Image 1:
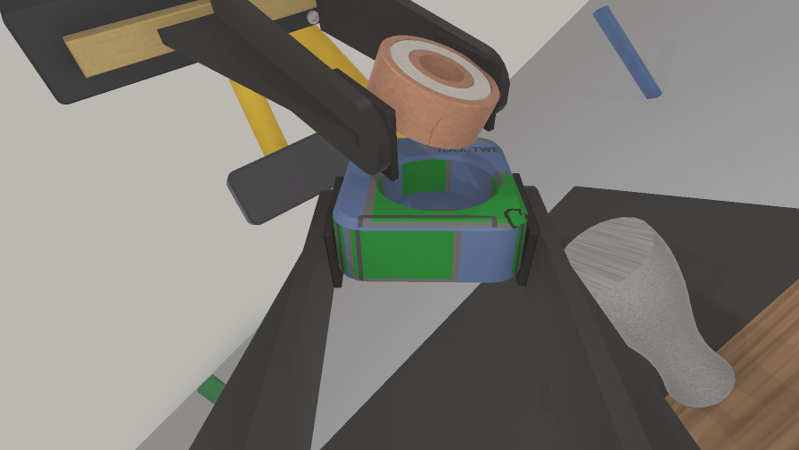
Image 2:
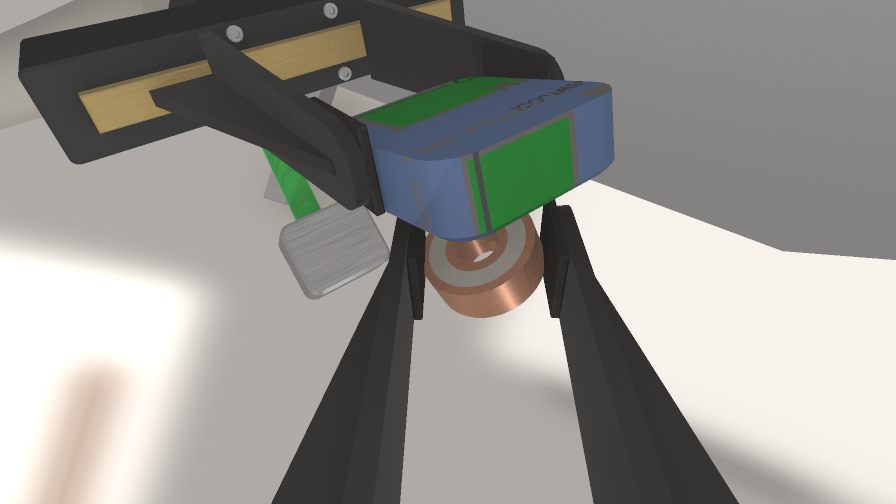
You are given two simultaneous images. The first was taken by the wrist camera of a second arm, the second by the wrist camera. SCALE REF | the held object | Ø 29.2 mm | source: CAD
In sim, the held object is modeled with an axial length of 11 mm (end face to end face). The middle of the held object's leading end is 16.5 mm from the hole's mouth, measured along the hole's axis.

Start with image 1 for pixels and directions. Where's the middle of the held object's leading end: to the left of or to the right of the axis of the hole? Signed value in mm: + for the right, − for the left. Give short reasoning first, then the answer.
Leading end at (423, 110), hole at (437, 179)
Gap along the axis ≈ 16.5 mm
Pushed straight in, it lands at (422, 172)
Its miss has a component of 15.1 px to the left
Scale that way ≈ 3.9 px/mm
Offset = 15.1 / 3.9 = 3.9 mm
Answer: -3.9

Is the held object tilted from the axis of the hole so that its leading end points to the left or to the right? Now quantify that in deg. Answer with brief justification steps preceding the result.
Leading end at (423, 110)
10 mm back along its center line: (439, 73)
If it were straight, that would be at (423, 67)
The difference has a component of 16.3 px to the right
At about 4.4 px/mm, that's 16.3 / 4.4 = 3.7 mm
Its tail end leans asin(3.7 / 10) = 22° that way, so its leading end points to the left
Answer: left, 22°

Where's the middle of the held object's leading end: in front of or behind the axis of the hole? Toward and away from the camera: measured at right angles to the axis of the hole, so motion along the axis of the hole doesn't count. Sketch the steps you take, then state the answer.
Image 1: leading end at (423, 110), hole at (437, 179)
Image 2: leading end at (475, 243), hole at (466, 171)
Let g be the gap along the axis, d the offset away from image 1's camera, and s the offset to the right in image 1
s ≈ -3.9 mm
In image 1 it looks 16.4 mm out along the axis: 0.9 g + 0.45 d + 0.01 s = 16.4
In image 2 it looks -1.0 mm across the axis (right is positive): 0.58 d + 0.81 s = -1.0
Solving: g = 16.4 mm, d = 3.7 mm
Answer: behind

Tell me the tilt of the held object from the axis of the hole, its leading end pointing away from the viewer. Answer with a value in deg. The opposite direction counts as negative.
10

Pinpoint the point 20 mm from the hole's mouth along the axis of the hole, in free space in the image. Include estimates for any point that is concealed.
(440, 100)

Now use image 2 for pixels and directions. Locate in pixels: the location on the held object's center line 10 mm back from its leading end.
(488, 265)

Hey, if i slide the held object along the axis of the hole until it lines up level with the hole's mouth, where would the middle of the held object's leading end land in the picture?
(463, 180)
